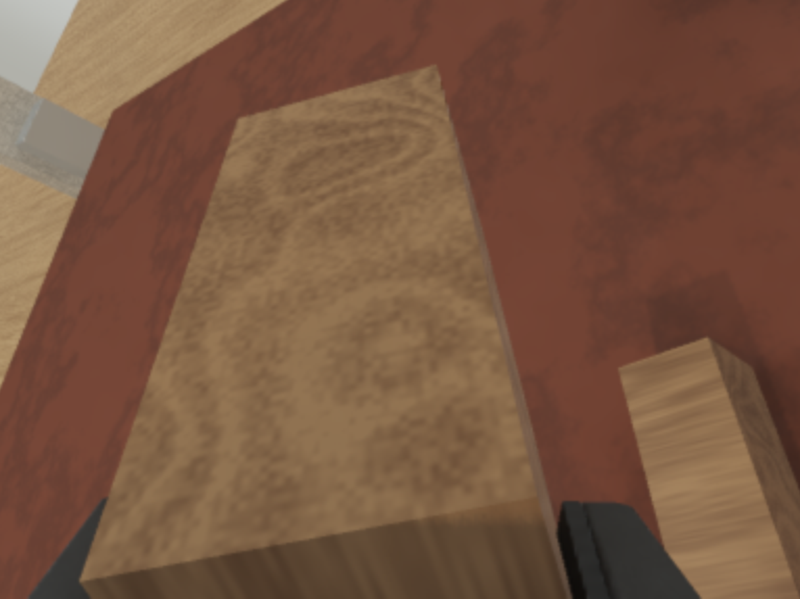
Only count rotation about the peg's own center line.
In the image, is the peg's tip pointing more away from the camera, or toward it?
Away
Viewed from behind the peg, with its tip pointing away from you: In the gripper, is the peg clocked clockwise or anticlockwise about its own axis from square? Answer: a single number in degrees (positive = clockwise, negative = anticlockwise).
-17
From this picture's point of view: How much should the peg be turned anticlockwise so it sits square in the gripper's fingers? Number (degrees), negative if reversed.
-17
